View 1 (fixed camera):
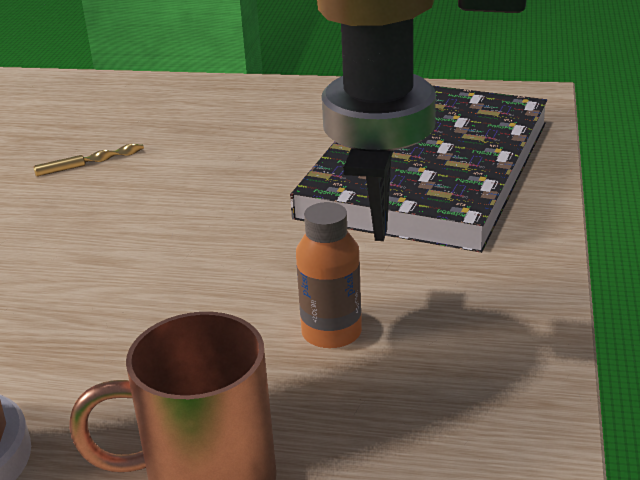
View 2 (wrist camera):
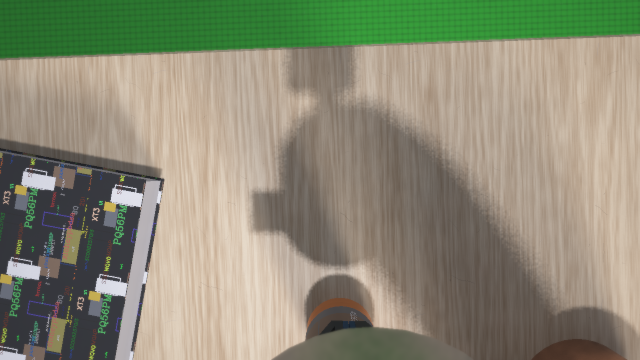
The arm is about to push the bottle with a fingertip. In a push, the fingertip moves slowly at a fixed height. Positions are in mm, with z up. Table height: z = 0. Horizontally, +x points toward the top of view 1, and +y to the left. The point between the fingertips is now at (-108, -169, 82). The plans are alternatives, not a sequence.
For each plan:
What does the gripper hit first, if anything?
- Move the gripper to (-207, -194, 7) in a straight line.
Nothing
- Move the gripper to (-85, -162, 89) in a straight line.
Nothing
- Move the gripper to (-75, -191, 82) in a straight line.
Nothing
